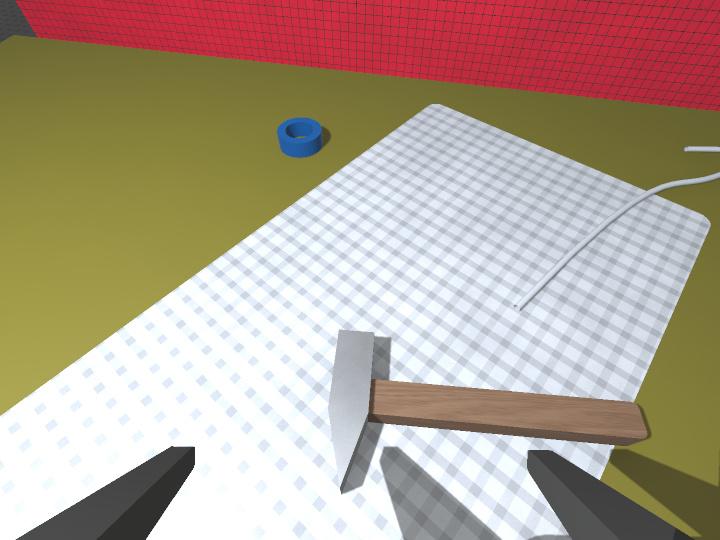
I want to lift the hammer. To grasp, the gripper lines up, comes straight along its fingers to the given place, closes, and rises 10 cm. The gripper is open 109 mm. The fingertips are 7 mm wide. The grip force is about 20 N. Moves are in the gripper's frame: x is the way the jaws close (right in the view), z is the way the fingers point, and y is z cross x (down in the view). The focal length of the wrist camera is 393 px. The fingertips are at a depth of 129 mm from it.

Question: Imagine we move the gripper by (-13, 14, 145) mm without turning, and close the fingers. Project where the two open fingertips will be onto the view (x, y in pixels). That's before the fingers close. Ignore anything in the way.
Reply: (264, 366) and (420, 368)

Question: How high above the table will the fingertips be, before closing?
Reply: 19 mm

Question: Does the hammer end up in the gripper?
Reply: Yes.

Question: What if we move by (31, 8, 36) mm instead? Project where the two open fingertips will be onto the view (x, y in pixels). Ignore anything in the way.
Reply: (305, 429) and (564, 432)

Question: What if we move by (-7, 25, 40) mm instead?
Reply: (219, 463) and (471, 466)

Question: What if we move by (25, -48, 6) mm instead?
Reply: (274, 307) and (599, 309)
